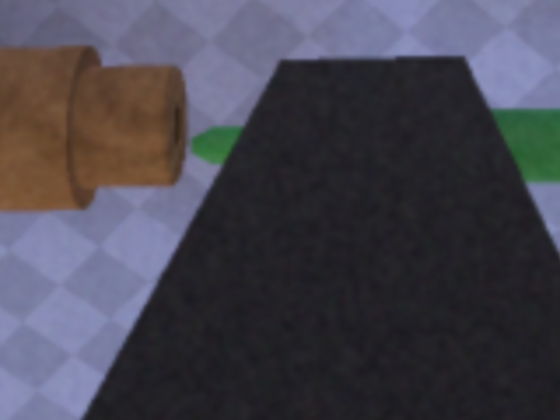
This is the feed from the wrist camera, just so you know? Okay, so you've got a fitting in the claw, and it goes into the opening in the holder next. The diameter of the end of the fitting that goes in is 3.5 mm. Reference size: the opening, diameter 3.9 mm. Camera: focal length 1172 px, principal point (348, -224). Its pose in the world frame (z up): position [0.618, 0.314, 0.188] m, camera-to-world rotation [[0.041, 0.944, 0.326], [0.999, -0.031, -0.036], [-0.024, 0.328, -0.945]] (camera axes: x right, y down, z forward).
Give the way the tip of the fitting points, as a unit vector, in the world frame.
[0.01, -1.00, -0.04]

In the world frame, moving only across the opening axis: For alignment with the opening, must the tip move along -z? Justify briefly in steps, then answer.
Move down in the image ≈ -2.0 mm, along [0.81, 0.00, 0.59]
Move farther from the camera ≈ 2.9 mm, along [0.59, 0.00, -0.81]
z: -2.0 × 0.59 + 2.9 × -0.81 = -3.5 mm
Answer: Yes

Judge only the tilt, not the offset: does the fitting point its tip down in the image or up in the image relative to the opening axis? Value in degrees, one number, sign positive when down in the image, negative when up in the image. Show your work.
Tip at (191, 145)
30 mm back along its center line: (506, 145)
If it were straight, that would be at (505, 139)
The difference has a component of 5.8 px down in the image
At about 11.1 px/mm, that's 5.8 / 11.1 = 0.5 mm
Its back end leans asin(0.5 / 30) = 1° that way, so its tip points up in the image
Answer: -1

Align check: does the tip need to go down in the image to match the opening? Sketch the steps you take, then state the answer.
Tip at (191, 145), opening at (178, 124)
Gap along the axis ≈ 1.9 mm
Pushed straight in, it lands at (172, 146)
Its miss has a component of 21.4 px down in the image
Scale that way ≈ 10.73 px/mm
Offset = 21.4 / 10.73 = 2.0 mm
Answer: No

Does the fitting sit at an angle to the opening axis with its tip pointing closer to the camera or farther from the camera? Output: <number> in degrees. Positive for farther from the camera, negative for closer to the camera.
+2

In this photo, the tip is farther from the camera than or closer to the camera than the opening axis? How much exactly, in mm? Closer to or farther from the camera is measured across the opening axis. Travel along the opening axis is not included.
2.9 mm closer

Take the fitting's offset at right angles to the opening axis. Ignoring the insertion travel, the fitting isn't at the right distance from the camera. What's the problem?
It's too close to the camera.

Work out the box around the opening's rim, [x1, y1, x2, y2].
[174, 104, 181, 145]

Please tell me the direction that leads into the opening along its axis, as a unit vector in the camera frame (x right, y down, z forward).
[-1.00, 0.03, 0.04]

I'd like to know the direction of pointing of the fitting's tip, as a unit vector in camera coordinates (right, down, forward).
[-1.00, 0.03, 0.08]

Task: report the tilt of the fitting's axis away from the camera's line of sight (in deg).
78
